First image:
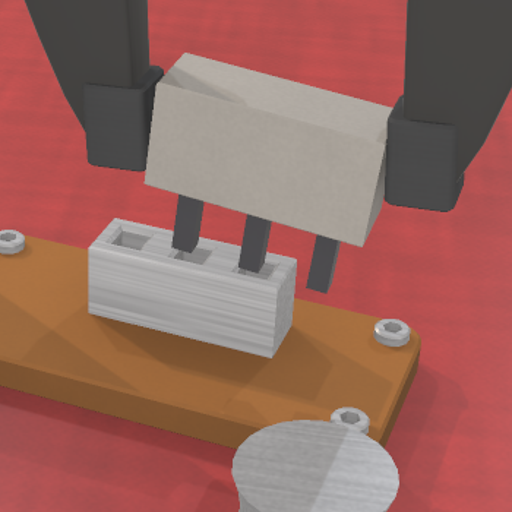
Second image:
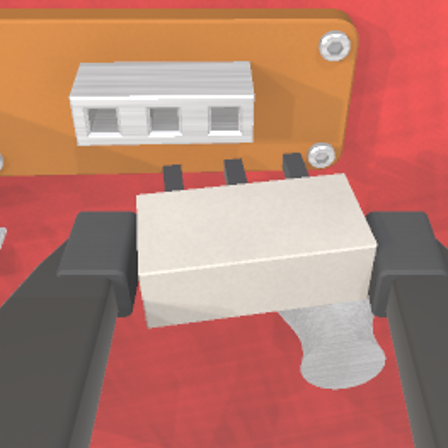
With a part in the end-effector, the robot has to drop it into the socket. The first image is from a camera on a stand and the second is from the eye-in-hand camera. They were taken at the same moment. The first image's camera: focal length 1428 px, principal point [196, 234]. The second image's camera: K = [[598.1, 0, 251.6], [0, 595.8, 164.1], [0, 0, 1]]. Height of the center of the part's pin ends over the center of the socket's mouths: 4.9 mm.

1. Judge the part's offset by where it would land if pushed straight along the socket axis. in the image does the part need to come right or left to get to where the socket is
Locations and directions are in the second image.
left
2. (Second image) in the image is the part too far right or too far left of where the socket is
too far right
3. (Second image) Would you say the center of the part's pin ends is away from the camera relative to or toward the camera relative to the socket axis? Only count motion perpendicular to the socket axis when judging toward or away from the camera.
Away
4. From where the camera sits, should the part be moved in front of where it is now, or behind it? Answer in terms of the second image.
in front
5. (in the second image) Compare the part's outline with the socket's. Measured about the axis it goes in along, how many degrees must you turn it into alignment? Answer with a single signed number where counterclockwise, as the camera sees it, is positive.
-2 degrees
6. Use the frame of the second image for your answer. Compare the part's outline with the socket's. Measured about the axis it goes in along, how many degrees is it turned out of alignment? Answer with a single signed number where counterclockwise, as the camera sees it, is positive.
+2 degrees
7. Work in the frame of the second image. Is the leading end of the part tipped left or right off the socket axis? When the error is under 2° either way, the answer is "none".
Left
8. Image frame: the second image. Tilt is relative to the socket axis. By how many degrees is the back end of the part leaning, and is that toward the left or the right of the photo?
5°, toward the right.
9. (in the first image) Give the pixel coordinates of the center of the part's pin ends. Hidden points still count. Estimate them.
[251, 265]
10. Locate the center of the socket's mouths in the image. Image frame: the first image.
[192, 251]
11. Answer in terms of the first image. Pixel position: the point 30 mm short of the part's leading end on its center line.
[278, 108]
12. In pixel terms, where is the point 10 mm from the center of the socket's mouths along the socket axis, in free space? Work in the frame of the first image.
[194, 202]
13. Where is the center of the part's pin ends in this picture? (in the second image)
[232, 166]
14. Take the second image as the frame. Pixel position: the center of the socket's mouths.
[164, 121]
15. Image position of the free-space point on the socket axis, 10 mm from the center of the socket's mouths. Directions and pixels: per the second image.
[161, 151]
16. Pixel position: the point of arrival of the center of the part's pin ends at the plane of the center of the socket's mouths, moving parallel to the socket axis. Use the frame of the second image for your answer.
[231, 151]
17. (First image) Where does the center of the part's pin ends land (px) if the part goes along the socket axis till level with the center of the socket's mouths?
[249, 289]
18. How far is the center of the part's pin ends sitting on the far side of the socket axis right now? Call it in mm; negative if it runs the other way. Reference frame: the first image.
-11
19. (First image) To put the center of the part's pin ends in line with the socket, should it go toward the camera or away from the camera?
Away
